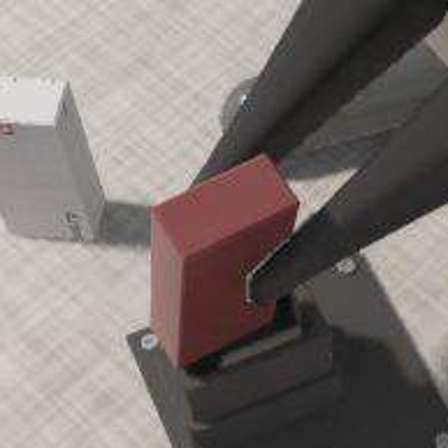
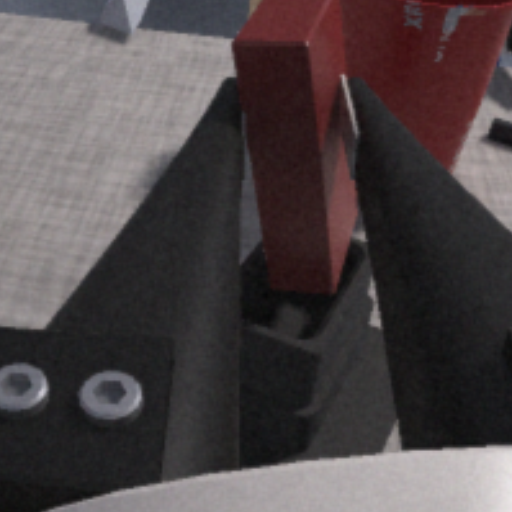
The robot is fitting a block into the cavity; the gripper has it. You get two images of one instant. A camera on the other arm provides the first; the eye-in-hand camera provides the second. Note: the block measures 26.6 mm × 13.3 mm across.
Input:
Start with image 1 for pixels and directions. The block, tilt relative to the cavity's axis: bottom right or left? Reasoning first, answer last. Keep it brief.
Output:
Bottom at (211, 323)
50 mm back along its center line: (224, 220)
If it were straight, that would be at (182, 191)
The difference has a component of 35.4 px right
At about 5.01 px/mm, that's 35.4 / 5.01 = 7.1 mm
Its tail end leans asin(7.1 / 50) = 8° that way, so its bottom points left
Answer: left

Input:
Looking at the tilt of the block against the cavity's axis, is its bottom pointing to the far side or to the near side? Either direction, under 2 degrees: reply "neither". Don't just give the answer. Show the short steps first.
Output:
Bottom at (211, 323)
50 mm back along its center line: (224, 220)
If it were straight, that would be at (182, 191)
The difference has a component of 32.5 px to the near side
At about 3.99 px/mm, that's 32.5 / 3.99 = 8.1 mm
Its tail end leans asin(8.1 / 50) = 9° that way, so its bottom points to the far side
Answer: far side

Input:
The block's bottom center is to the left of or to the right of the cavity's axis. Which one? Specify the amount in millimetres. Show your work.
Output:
Bottom at (211, 323), cavity at (240, 322)
Gap along the axis ≈ 2.7 mm
Pushed straight in, it lands at (212, 329)
Its miss has a component of 28.4 px left
Scale that way ≈ 4.15 px/mm
Offset = 28.4 / 4.15 = 6.8 mm
Answer: left, 6.8 mm

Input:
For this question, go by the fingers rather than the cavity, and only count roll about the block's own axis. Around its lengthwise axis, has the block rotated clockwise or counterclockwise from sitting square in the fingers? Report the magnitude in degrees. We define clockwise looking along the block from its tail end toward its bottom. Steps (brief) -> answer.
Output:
Across its bottom, its midline runs from (165, 347) to (256, 300)
Square in the fingers, that would run from (175, 359) to (246, 289)
So it's rolled about 17° clockwise
Answer: clockwise, 17 degrees

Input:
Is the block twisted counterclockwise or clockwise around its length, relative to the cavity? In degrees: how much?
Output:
counterclockwise, 9 degrees

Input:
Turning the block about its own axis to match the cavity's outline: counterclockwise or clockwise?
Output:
clockwise
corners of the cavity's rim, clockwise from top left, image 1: (166, 317), (285, 271), (314, 327), (193, 376)
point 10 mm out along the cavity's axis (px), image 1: (236, 299)
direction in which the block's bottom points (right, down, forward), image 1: [-0.12, 0.34, 0.93]
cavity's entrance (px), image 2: (298, 277)
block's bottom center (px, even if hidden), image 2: (316, 251)
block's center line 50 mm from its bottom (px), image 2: (291, 40)
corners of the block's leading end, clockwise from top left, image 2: (302, 212), (354, 216), (331, 294), (273, 289)
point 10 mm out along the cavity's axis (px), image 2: (304, 240)
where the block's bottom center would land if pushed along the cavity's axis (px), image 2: (314, 260)

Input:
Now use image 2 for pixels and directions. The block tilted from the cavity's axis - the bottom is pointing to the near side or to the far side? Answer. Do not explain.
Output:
far side
